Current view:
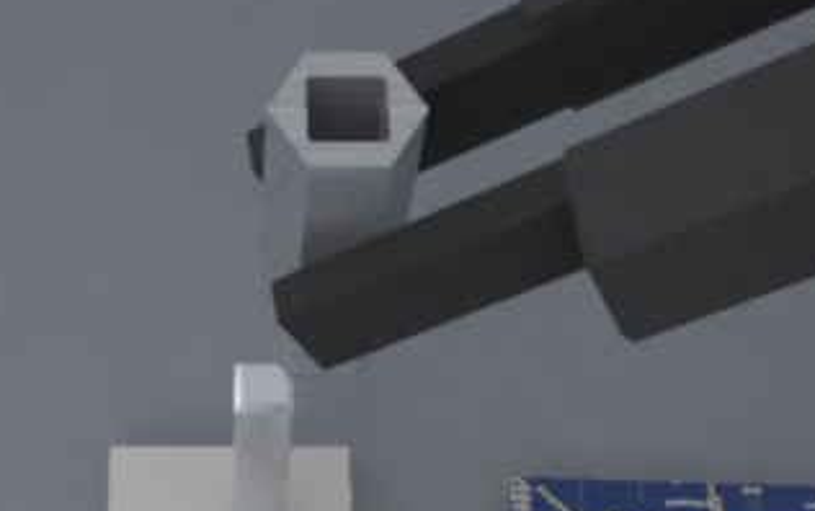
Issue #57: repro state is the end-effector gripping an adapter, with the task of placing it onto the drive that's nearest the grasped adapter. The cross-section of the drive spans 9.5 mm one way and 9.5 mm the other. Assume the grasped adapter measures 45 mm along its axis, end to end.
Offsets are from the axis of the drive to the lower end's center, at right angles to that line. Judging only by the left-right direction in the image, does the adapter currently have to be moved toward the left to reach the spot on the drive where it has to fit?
Yes
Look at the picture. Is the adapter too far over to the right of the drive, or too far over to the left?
right
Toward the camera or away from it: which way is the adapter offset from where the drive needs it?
Toward
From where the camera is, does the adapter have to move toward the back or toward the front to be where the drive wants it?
back
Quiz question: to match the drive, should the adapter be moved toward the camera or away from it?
Away from it
